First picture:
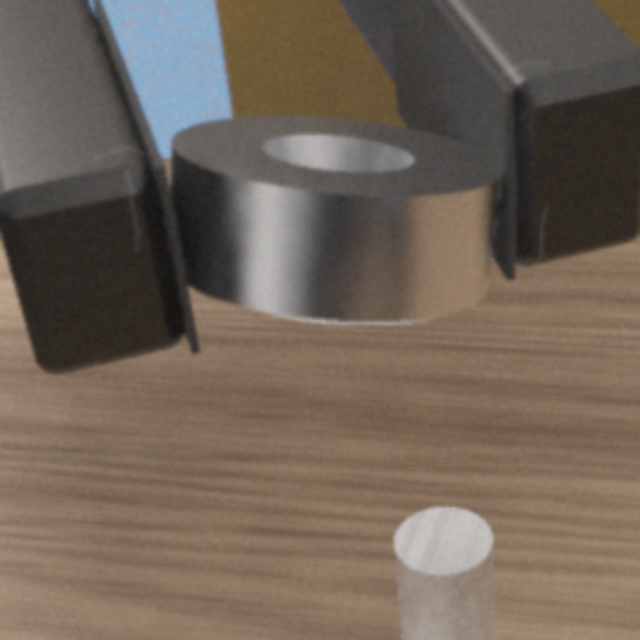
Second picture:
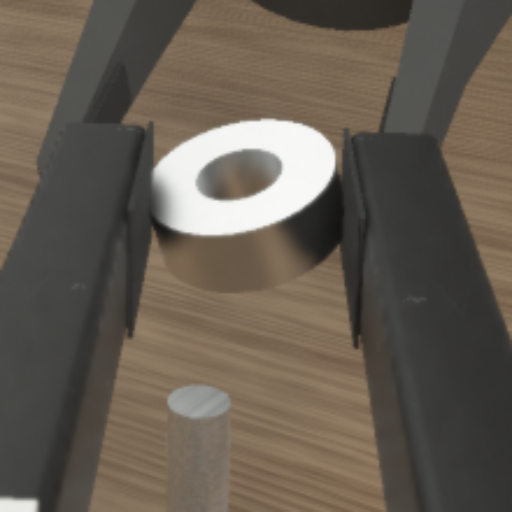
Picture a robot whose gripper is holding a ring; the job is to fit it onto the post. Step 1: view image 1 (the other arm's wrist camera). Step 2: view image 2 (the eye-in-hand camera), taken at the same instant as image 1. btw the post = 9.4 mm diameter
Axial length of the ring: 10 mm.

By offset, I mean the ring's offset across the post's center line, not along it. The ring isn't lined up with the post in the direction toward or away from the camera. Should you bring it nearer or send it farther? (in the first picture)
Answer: Nearer
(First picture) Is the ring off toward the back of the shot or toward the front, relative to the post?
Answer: Toward the back
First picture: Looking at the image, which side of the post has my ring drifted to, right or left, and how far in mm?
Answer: Left, 8 mm
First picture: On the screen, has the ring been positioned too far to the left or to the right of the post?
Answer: It has been positioned too far to the left.
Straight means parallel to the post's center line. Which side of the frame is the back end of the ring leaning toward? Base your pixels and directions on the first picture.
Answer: Right
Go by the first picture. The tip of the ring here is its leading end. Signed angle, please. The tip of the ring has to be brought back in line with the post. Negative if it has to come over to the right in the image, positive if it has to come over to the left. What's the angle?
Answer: -10°
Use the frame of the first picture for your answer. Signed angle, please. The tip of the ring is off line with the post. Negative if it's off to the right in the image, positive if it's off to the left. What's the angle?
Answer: 10°
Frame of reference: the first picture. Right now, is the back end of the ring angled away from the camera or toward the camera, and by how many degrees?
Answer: Away from the camera, 16 degrees
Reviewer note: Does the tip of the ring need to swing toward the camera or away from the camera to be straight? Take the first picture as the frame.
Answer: The tip needs to swing 16° away from the camera.
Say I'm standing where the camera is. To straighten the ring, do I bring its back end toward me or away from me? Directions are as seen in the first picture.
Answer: Toward
